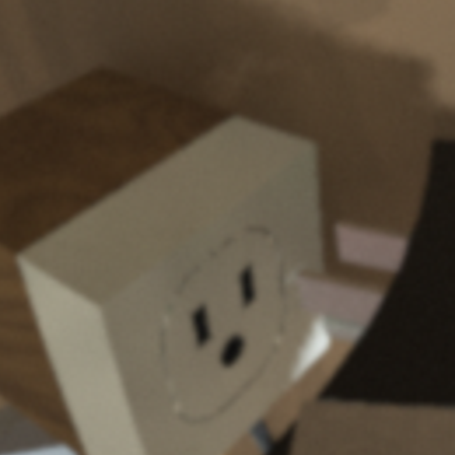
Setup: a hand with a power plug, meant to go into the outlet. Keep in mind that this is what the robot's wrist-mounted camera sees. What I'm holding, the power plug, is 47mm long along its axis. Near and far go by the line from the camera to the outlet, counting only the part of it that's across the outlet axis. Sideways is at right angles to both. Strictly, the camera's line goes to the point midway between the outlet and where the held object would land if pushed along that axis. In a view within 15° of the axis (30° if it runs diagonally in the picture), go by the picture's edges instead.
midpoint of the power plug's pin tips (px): [324, 291]
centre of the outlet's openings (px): [228, 327]
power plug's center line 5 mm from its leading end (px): [354, 298]
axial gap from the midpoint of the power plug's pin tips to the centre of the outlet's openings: 22.2 mm
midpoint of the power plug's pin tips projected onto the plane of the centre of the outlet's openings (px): [210, 241]
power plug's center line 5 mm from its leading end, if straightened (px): [352, 302]

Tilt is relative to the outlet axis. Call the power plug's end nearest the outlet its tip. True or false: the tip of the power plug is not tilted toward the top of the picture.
True

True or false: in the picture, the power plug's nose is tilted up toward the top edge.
False

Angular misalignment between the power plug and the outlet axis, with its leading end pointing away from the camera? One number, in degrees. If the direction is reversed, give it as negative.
-2

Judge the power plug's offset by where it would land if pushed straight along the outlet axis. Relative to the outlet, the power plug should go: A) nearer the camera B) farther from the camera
B
